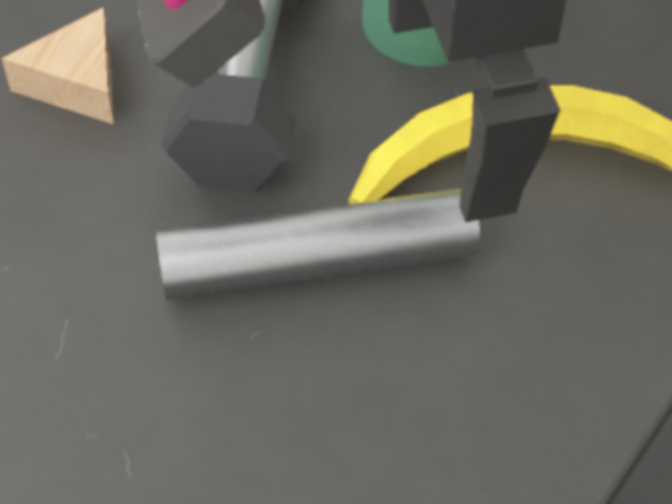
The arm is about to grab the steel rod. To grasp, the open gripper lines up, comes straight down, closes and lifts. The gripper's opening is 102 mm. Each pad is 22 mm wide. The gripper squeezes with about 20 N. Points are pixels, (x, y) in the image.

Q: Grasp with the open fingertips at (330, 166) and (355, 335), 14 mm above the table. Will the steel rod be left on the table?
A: No
